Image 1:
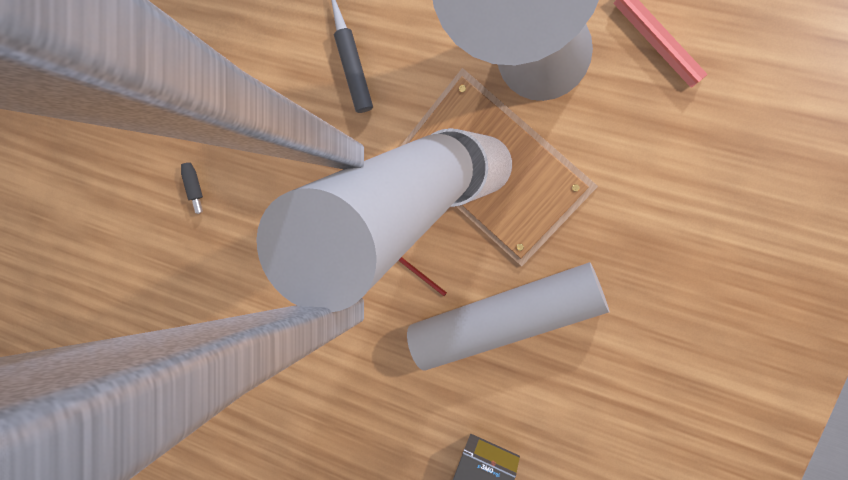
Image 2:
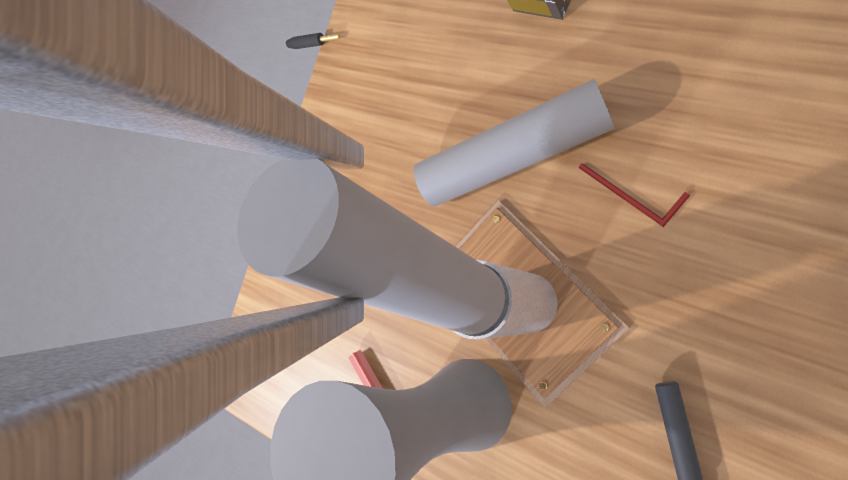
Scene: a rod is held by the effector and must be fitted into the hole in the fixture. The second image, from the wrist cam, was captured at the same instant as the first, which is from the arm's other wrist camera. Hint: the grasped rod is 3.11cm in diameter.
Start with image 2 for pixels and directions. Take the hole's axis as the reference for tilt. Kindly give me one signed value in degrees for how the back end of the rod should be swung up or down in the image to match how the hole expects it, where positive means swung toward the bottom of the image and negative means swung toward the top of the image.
+8°

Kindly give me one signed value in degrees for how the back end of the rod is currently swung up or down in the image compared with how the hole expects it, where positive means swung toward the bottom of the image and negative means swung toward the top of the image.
-8°

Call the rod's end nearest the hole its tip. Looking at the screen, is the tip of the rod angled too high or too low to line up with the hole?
Too low

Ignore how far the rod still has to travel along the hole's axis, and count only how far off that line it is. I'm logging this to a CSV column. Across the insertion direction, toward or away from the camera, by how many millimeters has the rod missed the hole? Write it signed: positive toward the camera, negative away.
3
